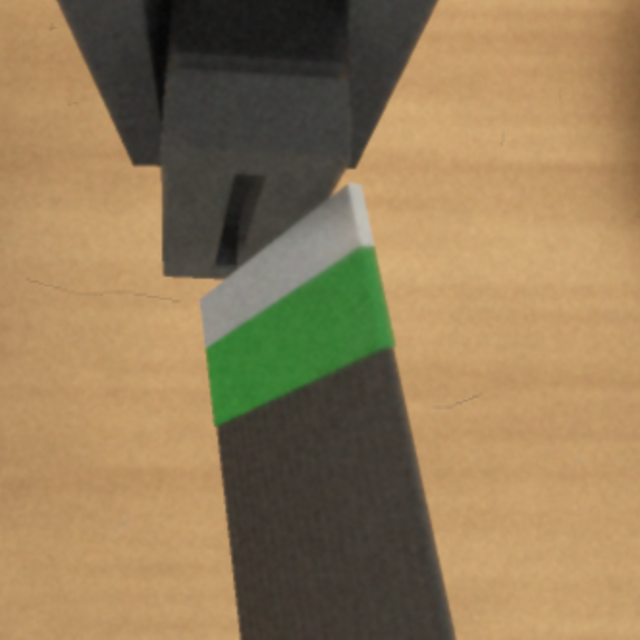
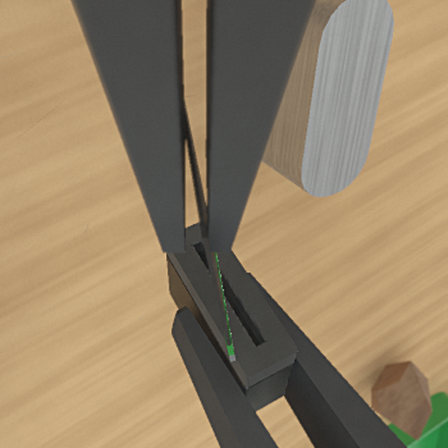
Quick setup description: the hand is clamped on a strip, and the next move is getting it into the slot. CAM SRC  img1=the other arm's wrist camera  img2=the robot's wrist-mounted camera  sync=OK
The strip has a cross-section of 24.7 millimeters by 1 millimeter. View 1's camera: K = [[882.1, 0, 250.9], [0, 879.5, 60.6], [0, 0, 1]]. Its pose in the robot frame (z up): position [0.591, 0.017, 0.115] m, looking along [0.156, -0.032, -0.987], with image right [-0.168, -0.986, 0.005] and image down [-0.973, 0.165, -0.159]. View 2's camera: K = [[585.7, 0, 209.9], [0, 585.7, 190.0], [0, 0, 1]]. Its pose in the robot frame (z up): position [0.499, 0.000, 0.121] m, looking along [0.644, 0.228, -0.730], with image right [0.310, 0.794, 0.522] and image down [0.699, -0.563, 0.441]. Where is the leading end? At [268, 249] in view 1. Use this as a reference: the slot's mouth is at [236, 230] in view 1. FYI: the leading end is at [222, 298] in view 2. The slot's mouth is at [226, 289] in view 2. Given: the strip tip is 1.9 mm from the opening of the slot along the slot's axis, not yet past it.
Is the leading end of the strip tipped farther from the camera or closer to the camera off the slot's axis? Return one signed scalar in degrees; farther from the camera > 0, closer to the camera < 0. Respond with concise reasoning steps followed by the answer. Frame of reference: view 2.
Leading end at [222, 298]
50 mm back along its center line: [190, 150]
If it were straight, that would be at [233, 106]
The difference has a component of 42.1 px closer to the camera
At about 5.69 px/mm, that's 42.1 / 5.69 = 7.4 mm
Its back end leans asin(7.4 / 50) = 9° that way, so its leading end points farther from the camera
=> +9
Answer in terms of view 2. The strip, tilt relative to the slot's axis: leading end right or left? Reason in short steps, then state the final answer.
Leading end at [222, 298]
50 mm back along its center line: [190, 150]
If it were straight, that would be at [233, 106]
The difference has a component of 38.7 px left
At about 8.03 px/mm, that's 38.7 / 8.03 = 4.8 mm
Its back end leans asin(4.8 / 50) = 6° that way, so its leading end points right
=> Right
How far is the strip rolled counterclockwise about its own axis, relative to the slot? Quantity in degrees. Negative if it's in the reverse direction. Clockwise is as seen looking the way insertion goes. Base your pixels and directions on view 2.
-20
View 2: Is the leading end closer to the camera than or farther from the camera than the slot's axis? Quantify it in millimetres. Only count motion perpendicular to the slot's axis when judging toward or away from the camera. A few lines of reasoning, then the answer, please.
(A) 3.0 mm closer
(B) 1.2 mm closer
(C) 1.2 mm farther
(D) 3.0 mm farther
View 2: leading end at [222, 298], slot at [226, 289]
View 1: leading end at [268, 249], slot at [236, 230]
Let g be the gap along the axis, d the offset away from view 2's camera, and s the offset to the right in view 2
s ≈ -0.8 mm
In view 2 it looks -1.7 mm out along the axis: 0.5 g + 0.87 d + 0.01 s = -1.7
In view 1 it looks 1.3 mm out along the axis: 0.96 g + 0.21 d - 0.16 s = 1.3
Solving: g = 1.9 mm, d = -3.0 mm
=> A
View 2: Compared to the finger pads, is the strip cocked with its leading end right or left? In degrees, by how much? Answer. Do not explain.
Right, 6°
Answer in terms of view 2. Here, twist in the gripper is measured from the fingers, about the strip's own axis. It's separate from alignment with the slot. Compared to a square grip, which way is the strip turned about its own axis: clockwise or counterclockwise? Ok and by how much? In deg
Counterclockwise, 8°
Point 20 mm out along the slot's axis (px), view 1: [225, 527]
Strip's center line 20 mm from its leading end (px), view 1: [317, 561]
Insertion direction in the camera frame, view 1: [0.03, -0.90, 0.44]
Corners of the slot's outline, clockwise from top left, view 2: [192, 244], [201, 240], [265, 340], [256, 345]
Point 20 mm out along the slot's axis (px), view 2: [230, 231]
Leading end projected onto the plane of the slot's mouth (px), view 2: [221, 302]
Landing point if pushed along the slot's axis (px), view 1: [269, 224]
